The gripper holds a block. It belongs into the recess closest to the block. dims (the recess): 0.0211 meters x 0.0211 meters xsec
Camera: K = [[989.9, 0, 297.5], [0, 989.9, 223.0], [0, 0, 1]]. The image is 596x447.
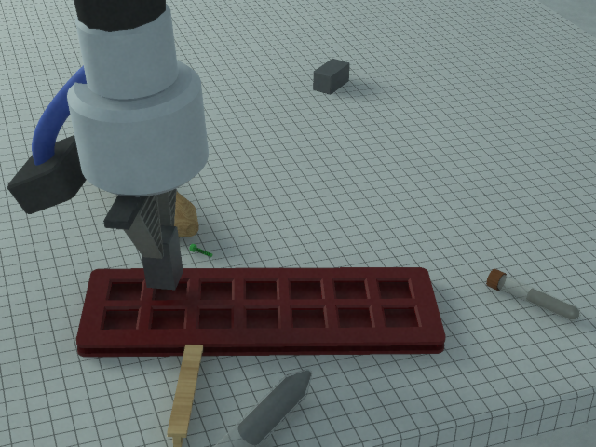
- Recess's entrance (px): [171, 289]
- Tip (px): [165, 280]
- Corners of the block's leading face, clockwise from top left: [156, 270], [182, 272], [174, 290], [148, 287]
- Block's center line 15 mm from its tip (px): [162, 262]
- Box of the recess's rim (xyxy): [154, 280, 187, 298]
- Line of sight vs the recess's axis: 54 degrees
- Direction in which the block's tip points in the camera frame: [0.04, 0.80, 0.59]
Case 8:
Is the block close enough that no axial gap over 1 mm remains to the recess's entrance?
No
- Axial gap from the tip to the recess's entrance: 8 mm
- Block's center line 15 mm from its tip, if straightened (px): [164, 262]
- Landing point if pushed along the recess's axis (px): [165, 289]
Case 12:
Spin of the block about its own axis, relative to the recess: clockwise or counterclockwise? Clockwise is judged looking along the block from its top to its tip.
Clockwise
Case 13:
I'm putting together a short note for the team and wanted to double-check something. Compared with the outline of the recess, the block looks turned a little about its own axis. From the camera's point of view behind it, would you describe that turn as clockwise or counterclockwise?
Clockwise
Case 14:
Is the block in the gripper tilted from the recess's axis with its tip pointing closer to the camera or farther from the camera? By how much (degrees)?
Farther, 3 degrees
